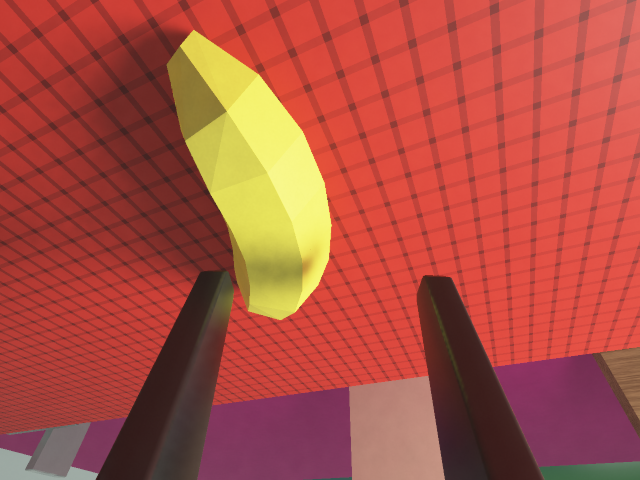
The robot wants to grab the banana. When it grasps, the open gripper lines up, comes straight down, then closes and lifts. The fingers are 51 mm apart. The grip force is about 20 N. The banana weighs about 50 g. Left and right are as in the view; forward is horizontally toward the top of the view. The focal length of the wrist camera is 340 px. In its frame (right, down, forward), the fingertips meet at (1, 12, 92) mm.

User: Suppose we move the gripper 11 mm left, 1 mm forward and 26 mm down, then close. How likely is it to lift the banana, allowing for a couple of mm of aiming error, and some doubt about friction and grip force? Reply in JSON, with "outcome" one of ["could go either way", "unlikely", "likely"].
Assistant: {"outcome": "likely"}

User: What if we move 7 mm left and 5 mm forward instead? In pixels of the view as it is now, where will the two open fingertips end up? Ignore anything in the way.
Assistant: (199, 268) and (394, 273)

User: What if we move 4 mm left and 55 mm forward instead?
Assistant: (144, 63) and (470, 67)

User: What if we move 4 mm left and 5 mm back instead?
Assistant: (219, 292) and (400, 296)

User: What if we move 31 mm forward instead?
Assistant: (203, 188) and (451, 192)

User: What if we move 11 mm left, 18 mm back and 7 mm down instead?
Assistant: (213, 298) and (370, 301)

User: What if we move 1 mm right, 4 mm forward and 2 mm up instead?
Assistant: (230, 276) and (428, 280)
